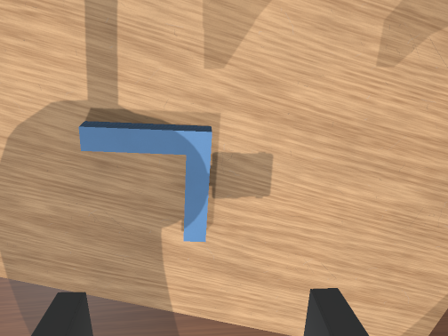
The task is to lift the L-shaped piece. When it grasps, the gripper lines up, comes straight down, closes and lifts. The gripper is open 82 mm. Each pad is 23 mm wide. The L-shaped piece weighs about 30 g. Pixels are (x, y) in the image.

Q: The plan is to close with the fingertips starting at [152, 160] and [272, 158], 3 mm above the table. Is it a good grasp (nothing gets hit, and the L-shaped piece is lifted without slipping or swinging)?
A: No.
